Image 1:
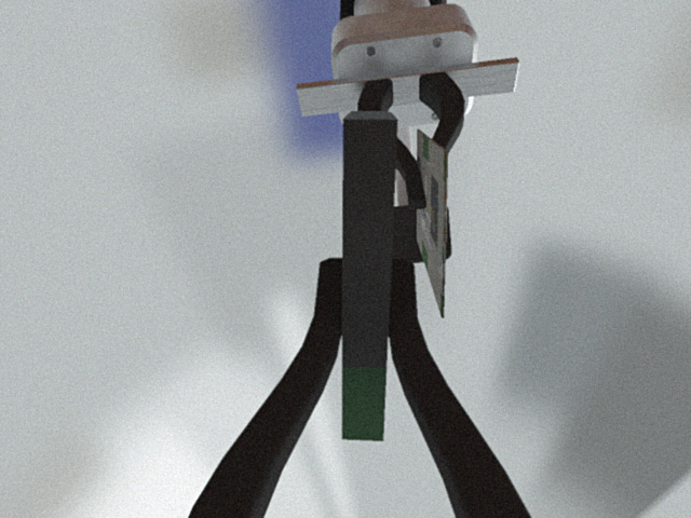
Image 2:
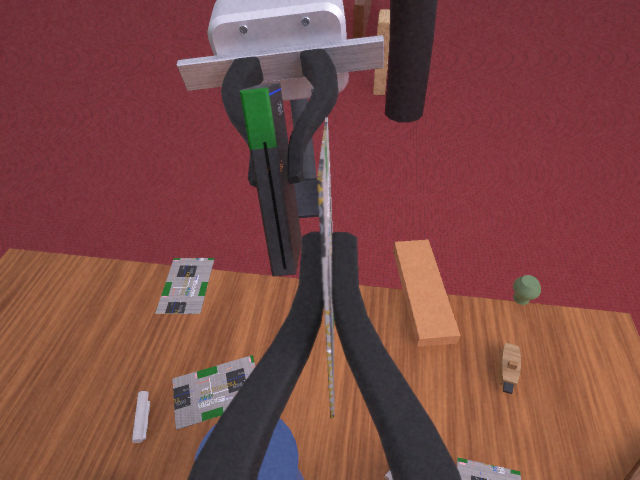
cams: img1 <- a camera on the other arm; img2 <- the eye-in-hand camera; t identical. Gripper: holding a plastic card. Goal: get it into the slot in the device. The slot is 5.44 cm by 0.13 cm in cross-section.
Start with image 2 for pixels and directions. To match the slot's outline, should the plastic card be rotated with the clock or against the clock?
against
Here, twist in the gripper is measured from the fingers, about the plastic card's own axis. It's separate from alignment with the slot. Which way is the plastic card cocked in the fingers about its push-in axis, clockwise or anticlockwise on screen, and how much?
anticlockwise, 3°
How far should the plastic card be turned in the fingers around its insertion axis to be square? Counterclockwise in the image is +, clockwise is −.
-3°
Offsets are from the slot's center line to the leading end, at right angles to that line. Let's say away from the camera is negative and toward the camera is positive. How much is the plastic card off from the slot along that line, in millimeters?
+14 mm
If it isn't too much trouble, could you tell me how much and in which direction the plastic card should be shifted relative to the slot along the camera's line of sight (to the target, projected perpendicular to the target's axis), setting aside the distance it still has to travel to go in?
14 mm away from the camera
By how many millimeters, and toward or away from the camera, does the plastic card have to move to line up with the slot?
14 mm away from the camera.
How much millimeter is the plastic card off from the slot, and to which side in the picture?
19 mm to the right
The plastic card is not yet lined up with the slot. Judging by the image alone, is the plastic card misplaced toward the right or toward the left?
Toward the right
